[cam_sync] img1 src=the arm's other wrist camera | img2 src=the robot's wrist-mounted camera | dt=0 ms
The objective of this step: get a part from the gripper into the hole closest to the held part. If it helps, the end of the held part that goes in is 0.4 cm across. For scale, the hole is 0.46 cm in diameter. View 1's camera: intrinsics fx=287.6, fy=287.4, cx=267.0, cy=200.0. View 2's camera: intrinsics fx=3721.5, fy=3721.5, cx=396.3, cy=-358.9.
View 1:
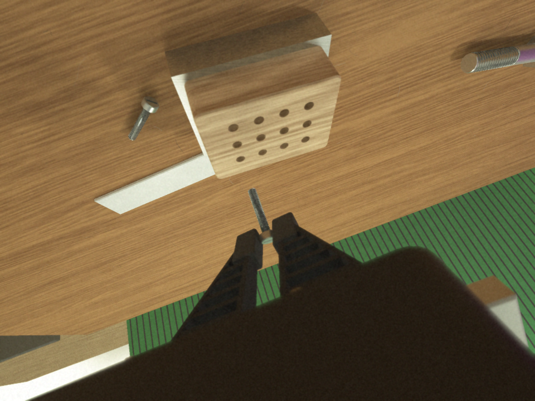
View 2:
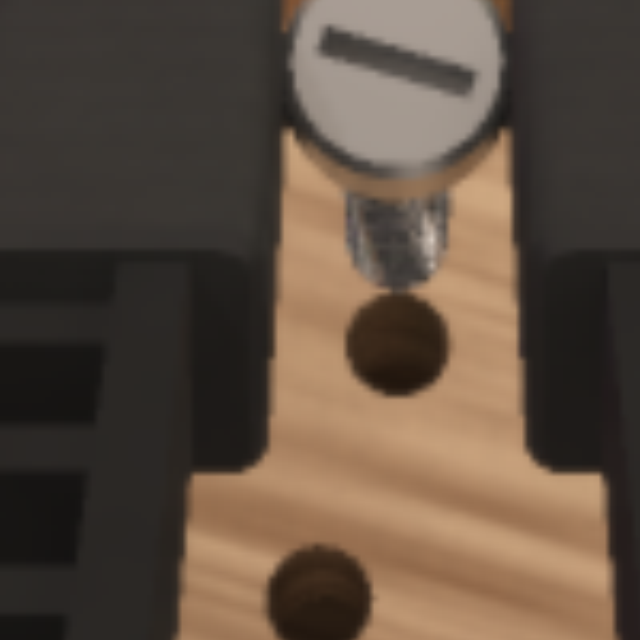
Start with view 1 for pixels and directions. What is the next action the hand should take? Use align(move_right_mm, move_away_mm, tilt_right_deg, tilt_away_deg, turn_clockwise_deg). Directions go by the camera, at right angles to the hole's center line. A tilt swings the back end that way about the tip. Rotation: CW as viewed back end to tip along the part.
align(-0.1, -0.3, 0, 0, 0)
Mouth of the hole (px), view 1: (240, 159)
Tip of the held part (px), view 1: (251, 190)
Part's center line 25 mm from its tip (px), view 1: (268, 238)
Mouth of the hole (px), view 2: (397, 344)
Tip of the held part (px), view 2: (397, 242)
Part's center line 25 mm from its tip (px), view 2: (396, 70)
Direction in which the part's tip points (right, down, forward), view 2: [0.00, 0.37, 0.93]
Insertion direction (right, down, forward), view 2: [0.00, 0.38, 0.93]
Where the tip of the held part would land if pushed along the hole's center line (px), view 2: (397, 338)
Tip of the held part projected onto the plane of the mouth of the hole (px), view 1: (240, 159)
